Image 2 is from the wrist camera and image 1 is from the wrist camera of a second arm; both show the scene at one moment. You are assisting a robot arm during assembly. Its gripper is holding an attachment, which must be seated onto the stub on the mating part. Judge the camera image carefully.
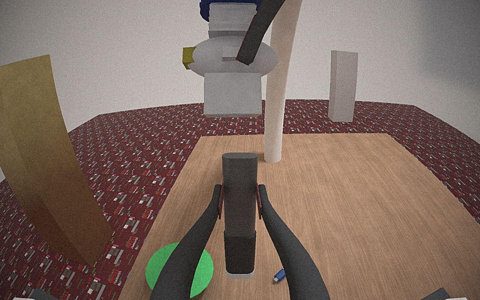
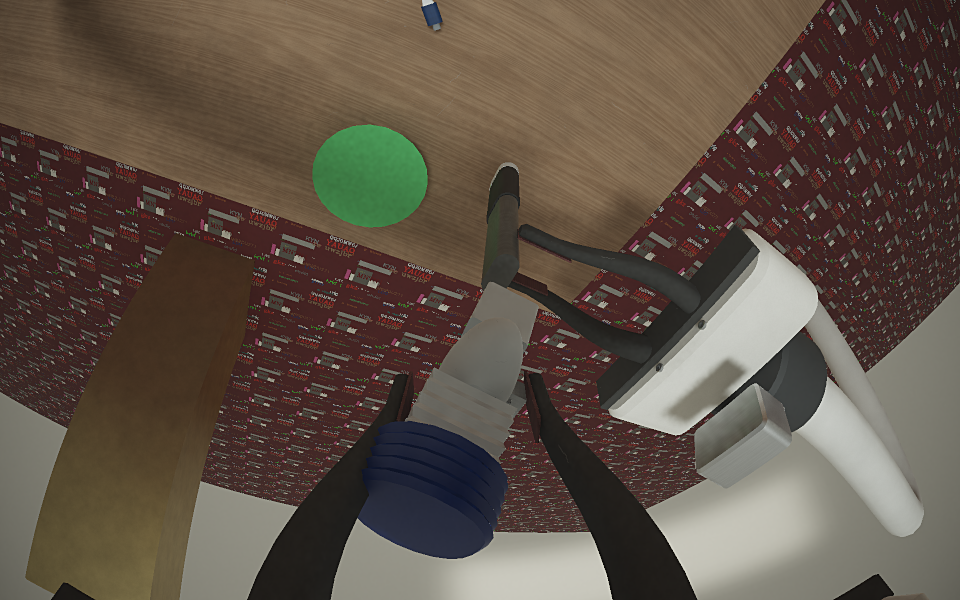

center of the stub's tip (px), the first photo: [239, 155]
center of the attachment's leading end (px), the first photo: [232, 115]
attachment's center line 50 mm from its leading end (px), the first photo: [232, 34]
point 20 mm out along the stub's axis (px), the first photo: [239, 121]
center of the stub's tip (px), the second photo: [500, 275]
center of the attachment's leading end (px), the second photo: [498, 323]
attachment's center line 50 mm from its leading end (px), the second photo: [454, 426]
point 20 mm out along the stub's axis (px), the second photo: [498, 306]
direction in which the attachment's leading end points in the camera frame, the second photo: [0.27, -0.52, 0.81]
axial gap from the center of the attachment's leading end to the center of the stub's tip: 23.8 mm
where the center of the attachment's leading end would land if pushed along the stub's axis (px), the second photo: [500, 284]
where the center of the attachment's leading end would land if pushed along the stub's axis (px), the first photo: [232, 156]
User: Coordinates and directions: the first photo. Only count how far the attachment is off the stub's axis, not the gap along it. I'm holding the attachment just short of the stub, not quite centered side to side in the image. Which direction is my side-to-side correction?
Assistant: Rightward.
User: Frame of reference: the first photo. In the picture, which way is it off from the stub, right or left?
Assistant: left
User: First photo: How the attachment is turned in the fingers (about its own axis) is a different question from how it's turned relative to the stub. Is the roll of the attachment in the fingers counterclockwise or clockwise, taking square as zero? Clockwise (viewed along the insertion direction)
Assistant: clockwise
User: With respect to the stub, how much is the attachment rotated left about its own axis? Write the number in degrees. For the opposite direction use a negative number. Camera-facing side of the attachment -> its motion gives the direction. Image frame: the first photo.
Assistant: -4
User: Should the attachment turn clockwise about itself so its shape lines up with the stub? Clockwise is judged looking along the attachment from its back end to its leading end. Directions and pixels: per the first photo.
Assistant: yes
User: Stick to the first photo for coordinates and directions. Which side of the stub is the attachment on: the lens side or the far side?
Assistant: the lens side
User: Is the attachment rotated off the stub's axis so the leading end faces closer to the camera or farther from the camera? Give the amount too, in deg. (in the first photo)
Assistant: closer, 13°
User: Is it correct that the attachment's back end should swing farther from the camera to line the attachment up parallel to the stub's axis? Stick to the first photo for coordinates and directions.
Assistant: no
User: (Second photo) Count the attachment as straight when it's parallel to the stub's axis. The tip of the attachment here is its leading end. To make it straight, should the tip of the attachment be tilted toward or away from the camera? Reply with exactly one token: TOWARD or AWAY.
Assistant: TOWARD
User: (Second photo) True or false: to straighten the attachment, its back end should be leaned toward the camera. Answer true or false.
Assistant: false
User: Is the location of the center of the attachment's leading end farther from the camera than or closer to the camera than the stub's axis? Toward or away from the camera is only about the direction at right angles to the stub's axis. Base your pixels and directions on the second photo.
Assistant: farther
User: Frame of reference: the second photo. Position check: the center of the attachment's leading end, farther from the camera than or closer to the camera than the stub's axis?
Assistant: farther
